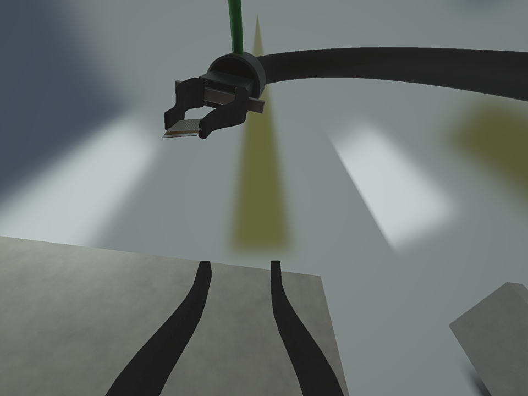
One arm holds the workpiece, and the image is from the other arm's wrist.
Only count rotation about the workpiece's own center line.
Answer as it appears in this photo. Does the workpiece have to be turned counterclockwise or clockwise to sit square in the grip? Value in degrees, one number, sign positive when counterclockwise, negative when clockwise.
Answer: -14
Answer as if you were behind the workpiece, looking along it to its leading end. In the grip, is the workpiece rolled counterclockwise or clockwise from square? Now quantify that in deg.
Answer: 14 degrees clockwise
